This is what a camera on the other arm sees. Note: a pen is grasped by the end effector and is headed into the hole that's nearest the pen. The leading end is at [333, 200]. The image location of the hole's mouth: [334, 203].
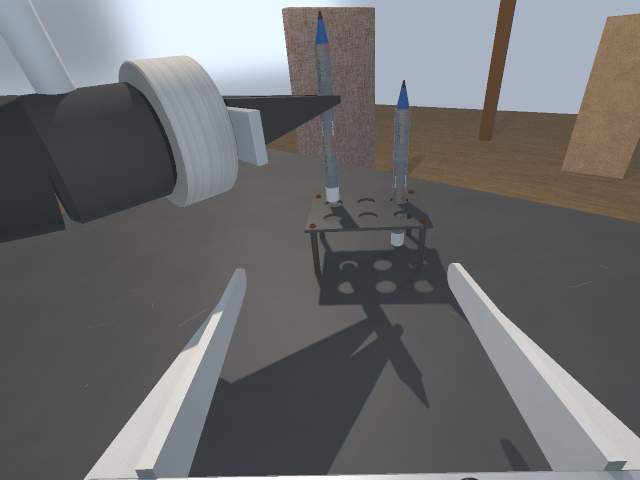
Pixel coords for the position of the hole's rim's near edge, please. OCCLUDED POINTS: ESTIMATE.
[334, 207]
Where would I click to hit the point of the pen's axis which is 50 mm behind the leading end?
[328, 139]
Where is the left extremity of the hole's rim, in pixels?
[325, 203]
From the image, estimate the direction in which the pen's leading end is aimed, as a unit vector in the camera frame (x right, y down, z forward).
[0.09, 0.86, 0.51]
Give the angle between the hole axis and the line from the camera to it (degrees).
65.4°
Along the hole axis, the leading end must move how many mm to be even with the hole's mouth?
1.9 mm
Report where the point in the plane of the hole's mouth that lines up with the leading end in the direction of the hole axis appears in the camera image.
[333, 202]
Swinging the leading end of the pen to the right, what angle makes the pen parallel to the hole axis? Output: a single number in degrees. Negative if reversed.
0.0
